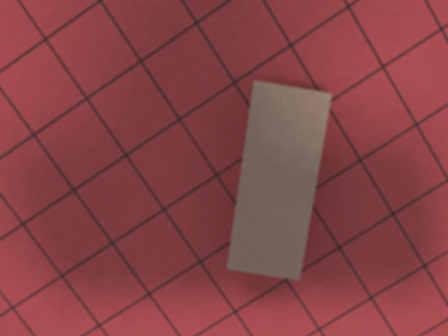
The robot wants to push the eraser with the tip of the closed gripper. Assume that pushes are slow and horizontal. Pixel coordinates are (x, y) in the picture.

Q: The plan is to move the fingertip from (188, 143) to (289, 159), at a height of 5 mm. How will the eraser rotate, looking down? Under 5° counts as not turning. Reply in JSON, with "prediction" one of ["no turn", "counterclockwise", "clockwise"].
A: {"prediction": "clockwise"}
